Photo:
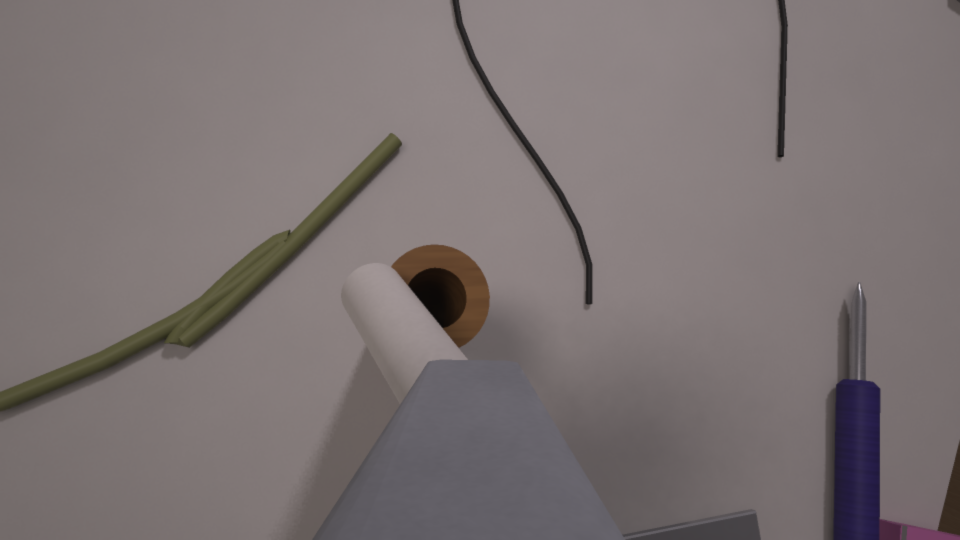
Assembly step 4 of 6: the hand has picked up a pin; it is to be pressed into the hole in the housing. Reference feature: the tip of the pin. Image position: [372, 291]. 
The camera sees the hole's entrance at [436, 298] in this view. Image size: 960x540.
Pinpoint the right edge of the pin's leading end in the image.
[402, 288]
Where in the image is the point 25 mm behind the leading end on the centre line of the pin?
[417, 357]
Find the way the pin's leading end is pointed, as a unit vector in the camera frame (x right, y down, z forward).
[-0.44, -0.40, 0.80]
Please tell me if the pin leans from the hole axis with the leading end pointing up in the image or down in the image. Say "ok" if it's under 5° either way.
up
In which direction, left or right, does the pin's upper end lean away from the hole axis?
right
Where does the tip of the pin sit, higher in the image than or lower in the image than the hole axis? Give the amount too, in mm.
higher, 0.3 mm
